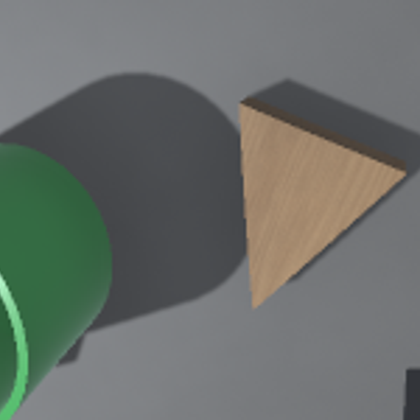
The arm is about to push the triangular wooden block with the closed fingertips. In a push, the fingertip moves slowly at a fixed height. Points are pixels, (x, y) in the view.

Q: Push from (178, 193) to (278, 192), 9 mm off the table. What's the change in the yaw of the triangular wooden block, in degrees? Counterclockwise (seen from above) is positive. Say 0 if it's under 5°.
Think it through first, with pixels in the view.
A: In the view, it goes mostly right.
The center of mass is at (300, 192).
The push's line passes through the center of mass.
Pushing right, through the center of mass, slides it with almost no turn.
Answer: 0
